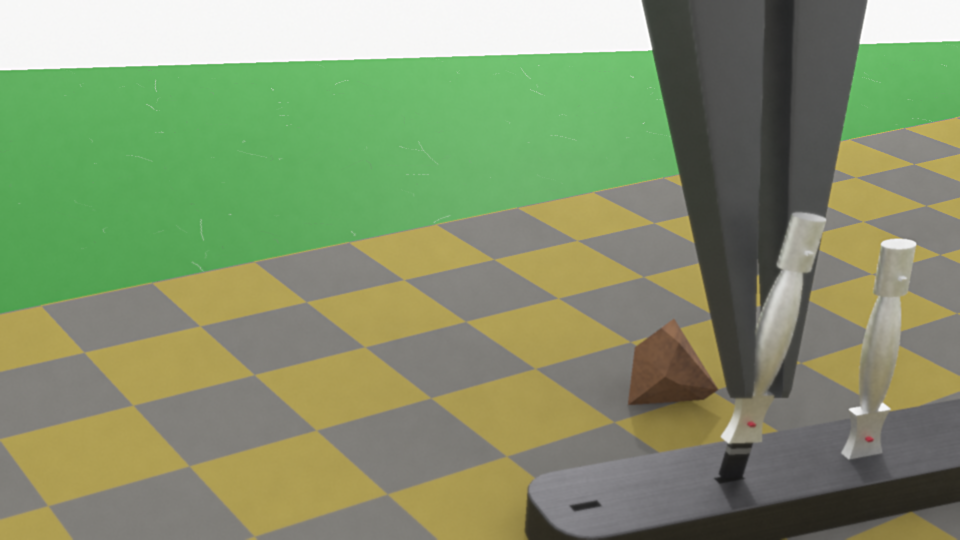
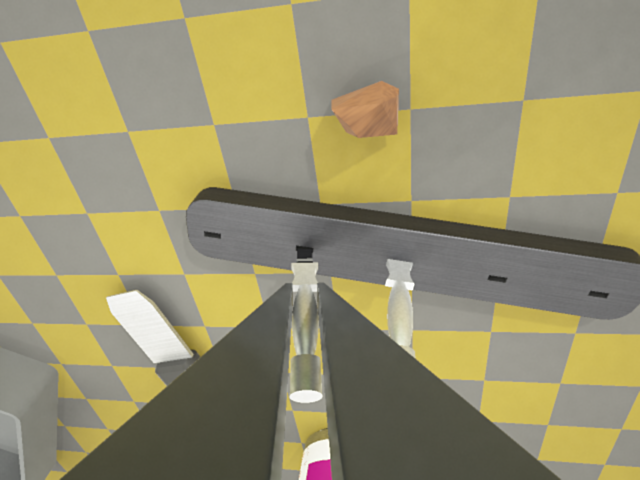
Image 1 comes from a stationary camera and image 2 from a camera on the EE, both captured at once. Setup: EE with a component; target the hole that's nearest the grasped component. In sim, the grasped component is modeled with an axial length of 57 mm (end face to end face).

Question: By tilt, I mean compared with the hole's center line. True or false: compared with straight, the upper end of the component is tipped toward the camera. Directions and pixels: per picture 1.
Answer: False
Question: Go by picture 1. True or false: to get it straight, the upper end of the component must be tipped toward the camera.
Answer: True
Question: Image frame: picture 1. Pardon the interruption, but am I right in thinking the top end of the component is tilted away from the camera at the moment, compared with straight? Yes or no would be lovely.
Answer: Yes
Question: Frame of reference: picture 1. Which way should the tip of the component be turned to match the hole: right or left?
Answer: Right
